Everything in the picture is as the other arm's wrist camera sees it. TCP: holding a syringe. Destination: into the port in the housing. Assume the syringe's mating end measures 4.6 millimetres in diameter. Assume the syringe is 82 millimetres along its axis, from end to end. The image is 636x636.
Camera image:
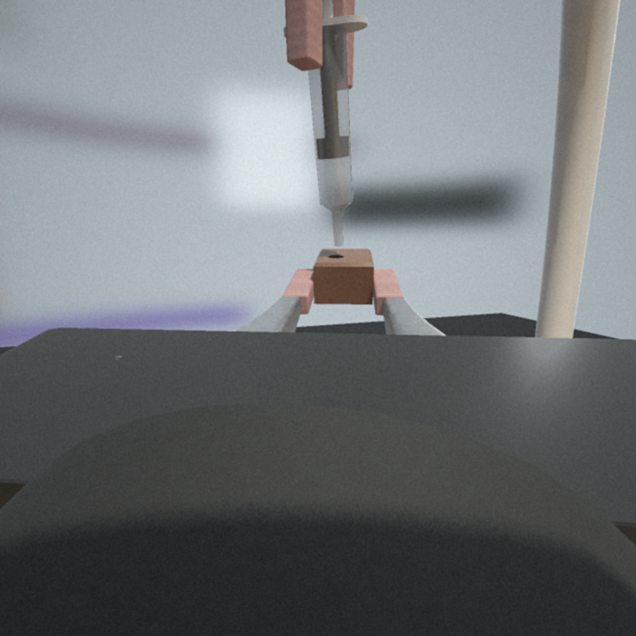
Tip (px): (339,245)
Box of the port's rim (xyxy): [327, 254, 343, 258]
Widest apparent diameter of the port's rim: 16 px
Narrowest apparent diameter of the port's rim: 4 px
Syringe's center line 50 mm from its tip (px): (329,95)
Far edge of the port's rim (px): (335,254)
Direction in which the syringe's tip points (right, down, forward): [0.09, 0.85, 0.51]
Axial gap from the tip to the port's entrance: 0.004 m
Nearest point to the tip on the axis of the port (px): (335,246)
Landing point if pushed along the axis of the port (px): (339,255)

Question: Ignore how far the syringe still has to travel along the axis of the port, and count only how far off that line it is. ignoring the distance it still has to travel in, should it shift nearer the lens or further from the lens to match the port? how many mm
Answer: nearer the lens, 3 mm

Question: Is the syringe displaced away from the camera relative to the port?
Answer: Yes

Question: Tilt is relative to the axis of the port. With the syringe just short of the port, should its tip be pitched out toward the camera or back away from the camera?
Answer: Out toward the camera

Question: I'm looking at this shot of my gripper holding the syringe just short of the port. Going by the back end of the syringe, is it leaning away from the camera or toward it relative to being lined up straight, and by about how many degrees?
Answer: Toward the camera, 7°

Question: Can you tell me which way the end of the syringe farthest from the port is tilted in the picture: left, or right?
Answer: Left

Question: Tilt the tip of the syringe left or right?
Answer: Left

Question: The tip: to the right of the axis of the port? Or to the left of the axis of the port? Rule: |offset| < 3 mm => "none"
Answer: none
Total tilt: 8 degrees
